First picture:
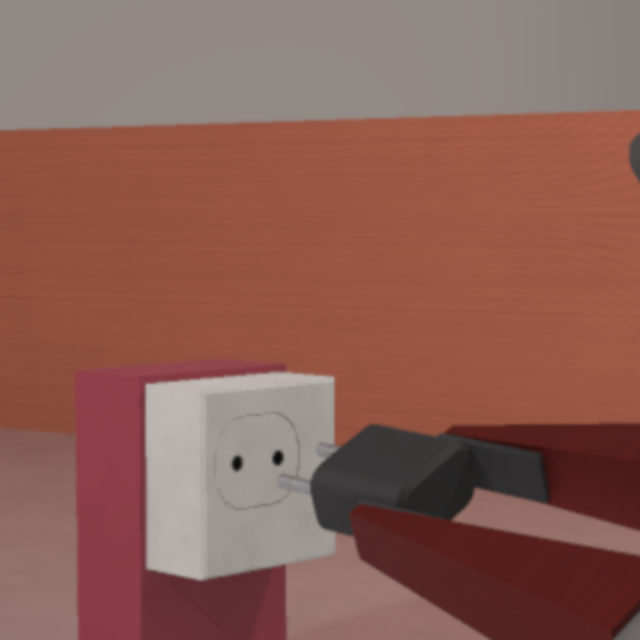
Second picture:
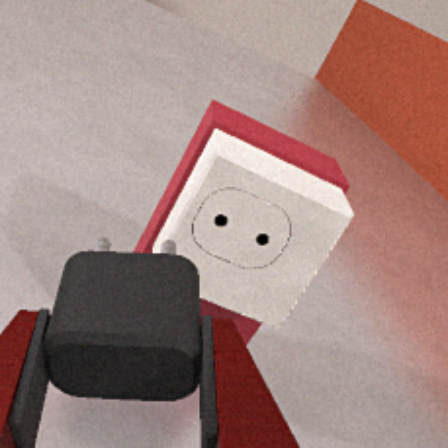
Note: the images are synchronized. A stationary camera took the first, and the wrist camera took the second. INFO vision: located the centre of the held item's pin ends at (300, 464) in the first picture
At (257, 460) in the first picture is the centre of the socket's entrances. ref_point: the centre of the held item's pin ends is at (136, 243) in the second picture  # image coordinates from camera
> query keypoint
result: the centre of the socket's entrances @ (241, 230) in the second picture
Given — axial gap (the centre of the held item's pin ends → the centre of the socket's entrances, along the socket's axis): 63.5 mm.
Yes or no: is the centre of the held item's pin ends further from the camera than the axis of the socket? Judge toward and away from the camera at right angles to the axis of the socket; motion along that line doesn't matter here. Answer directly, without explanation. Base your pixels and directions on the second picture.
no
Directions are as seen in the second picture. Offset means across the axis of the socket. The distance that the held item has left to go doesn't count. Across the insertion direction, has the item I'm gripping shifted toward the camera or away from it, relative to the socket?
It has shifted toward the camera.
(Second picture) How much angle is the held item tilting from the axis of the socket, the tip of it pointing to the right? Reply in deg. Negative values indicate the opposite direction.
-2.6
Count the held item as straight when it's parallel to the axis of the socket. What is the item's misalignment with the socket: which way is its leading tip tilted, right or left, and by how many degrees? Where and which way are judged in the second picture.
Left, 2.6 degrees
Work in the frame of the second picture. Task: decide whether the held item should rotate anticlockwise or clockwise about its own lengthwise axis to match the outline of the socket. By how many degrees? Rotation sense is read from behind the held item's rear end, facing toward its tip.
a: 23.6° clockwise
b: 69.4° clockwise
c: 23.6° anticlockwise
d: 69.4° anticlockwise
a
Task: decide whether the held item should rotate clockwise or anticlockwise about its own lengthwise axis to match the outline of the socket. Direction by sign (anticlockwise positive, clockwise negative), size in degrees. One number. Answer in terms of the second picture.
-23.6
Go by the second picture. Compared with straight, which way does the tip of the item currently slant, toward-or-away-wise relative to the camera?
Toward the camera
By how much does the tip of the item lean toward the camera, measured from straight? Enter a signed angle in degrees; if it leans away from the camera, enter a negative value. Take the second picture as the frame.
6.9°
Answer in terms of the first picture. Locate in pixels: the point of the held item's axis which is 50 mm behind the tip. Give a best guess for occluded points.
(435, 496)
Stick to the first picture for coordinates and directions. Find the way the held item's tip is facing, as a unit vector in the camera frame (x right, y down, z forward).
[-0.75, -0.13, 0.64]
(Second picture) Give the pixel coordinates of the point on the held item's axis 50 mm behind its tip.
(122, 367)
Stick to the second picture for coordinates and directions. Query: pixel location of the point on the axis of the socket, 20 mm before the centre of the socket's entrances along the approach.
(244, 254)
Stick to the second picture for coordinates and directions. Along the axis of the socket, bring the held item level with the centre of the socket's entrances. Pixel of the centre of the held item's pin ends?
(155, 167)
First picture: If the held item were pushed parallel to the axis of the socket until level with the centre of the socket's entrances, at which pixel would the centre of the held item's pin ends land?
(161, 445)
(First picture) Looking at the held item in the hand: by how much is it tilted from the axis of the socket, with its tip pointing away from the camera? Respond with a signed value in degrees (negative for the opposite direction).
-6.1
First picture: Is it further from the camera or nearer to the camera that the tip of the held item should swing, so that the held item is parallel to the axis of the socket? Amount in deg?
further, 6.1°
